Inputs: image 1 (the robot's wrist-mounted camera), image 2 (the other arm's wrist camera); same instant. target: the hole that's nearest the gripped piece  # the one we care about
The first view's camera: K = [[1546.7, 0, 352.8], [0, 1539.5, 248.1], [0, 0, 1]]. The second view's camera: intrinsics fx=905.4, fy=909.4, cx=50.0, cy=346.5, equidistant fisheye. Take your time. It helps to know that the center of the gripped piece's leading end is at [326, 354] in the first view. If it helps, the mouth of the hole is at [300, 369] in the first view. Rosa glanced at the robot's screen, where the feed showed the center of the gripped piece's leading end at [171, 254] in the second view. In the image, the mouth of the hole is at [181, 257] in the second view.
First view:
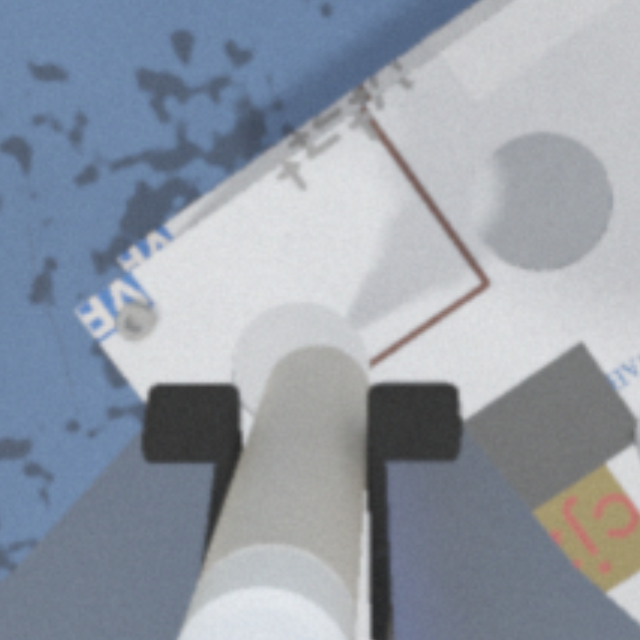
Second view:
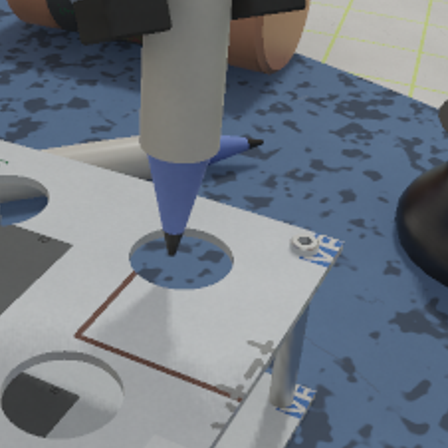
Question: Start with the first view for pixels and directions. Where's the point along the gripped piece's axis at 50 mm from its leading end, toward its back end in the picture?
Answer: [301, 481]

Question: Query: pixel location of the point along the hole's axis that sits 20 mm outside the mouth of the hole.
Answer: [294, 413]

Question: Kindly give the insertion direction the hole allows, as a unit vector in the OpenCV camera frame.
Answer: [0.00, -0.18, 0.98]

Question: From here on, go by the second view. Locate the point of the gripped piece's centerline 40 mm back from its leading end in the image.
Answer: [186, 20]

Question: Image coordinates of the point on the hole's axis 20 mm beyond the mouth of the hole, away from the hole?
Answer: [185, 153]

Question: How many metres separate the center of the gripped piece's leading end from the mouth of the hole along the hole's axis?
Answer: 0.0035 m

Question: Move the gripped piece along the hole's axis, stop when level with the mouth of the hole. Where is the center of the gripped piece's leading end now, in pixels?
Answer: [171, 271]

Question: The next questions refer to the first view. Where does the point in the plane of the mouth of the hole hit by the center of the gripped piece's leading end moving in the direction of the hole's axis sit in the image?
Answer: [326, 347]

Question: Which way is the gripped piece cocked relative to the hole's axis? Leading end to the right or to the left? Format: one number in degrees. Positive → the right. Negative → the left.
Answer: 2

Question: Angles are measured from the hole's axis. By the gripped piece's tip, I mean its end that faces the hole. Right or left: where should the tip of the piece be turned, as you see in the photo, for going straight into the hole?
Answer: left

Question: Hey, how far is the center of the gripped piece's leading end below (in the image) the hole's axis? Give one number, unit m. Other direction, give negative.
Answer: -0.0028

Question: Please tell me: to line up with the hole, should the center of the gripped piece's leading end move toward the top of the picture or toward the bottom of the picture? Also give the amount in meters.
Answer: down, 0.0028 m

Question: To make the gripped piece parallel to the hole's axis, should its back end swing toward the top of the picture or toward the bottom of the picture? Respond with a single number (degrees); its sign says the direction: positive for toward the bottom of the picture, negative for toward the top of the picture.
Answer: 0

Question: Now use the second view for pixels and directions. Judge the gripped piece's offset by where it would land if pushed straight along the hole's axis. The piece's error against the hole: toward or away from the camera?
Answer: Toward

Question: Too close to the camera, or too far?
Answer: Too close.
